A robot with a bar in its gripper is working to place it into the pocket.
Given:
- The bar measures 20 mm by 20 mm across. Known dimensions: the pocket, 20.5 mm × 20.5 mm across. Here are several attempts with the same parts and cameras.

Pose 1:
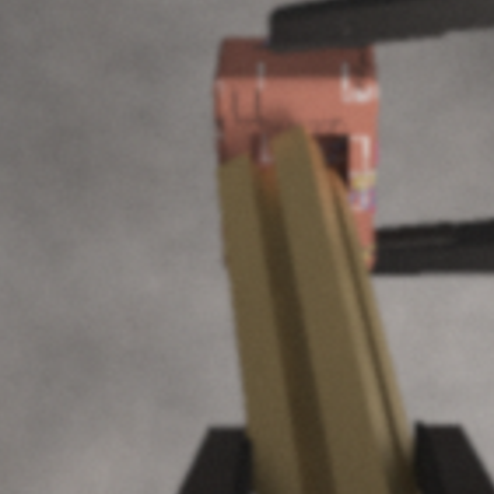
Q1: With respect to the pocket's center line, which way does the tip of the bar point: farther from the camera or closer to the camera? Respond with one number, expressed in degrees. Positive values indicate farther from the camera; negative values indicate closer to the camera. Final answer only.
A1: -6
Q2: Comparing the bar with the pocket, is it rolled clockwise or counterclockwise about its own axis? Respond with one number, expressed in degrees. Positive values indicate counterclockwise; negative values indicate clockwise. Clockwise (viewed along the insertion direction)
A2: 28
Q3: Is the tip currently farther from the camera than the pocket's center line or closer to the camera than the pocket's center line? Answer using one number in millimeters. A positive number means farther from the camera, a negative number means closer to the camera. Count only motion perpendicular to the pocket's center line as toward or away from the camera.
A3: -3.6
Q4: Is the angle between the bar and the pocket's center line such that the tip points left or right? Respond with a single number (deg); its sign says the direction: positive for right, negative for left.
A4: -8
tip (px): (282, 180)
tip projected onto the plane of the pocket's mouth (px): (283, 160)
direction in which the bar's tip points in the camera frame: [-0.15, -0.66, 0.73]

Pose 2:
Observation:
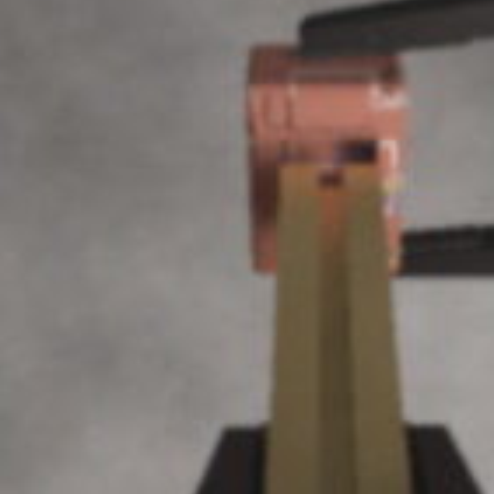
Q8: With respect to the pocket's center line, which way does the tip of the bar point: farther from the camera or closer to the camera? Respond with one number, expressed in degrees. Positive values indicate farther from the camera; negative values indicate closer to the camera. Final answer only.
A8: 0
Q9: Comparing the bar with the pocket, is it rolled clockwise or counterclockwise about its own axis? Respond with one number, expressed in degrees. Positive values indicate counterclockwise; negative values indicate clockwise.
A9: 0
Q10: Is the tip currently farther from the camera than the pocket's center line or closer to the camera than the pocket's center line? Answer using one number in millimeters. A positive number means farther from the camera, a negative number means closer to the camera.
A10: 0.0
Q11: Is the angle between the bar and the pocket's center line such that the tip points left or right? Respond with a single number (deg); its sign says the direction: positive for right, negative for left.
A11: 0
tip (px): (330, 206)
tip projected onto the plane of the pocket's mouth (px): (330, 180)
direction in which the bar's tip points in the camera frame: [-0.01, -0.59, 0.81]

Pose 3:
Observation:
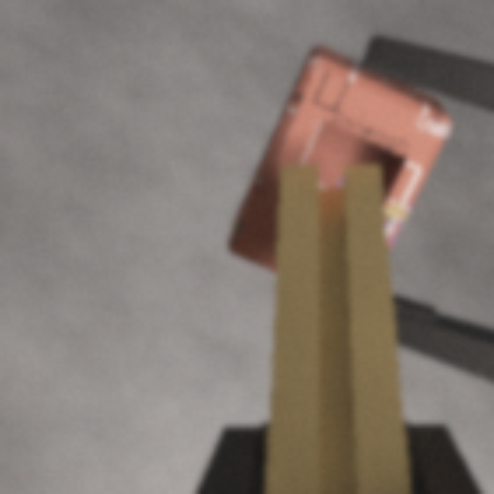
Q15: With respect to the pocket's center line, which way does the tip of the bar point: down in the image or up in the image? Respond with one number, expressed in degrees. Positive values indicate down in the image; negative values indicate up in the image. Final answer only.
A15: -17
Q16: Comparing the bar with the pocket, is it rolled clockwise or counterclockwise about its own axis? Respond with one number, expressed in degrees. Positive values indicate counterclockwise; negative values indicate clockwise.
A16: 24
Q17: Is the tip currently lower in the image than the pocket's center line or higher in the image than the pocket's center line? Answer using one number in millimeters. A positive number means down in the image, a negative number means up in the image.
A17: 2.3
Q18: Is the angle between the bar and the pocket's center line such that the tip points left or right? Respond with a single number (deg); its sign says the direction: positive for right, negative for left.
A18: -1
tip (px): (330, 206)
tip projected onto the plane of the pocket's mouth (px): (330, 191)
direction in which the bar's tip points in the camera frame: [-0.01, -0.59, 0.81]

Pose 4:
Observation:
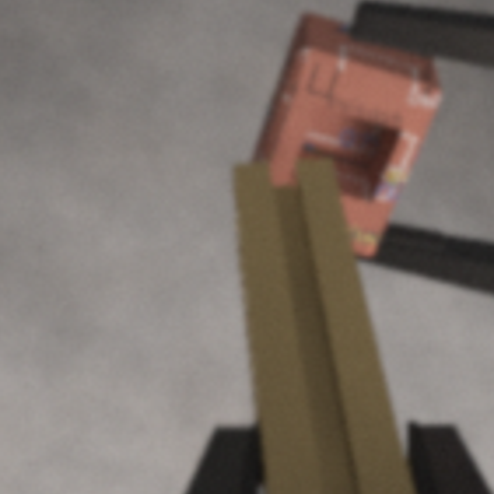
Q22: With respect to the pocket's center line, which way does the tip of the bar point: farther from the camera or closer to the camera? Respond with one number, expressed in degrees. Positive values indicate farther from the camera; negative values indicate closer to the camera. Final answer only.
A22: -1
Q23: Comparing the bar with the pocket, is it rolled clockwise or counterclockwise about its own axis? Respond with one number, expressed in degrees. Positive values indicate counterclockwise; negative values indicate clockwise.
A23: 18
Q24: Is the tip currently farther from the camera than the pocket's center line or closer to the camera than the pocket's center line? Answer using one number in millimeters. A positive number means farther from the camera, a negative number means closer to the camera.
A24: -4.4
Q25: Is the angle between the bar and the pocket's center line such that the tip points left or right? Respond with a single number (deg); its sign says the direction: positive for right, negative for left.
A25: -7
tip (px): (282, 202)
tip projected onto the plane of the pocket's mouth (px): (285, 138)
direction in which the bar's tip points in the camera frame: [-0.13, -0.60, 0.79]
